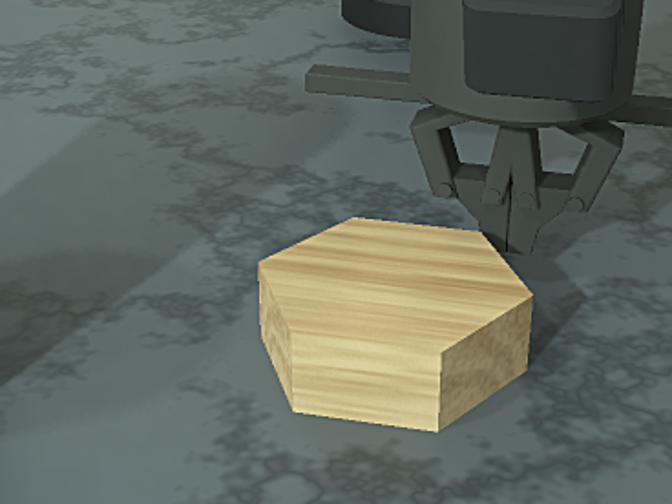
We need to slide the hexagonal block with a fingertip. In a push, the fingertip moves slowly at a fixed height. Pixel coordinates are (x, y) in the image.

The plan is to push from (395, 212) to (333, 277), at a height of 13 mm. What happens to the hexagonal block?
It slides, and turns counterclockwise by about 10° (seen from above).
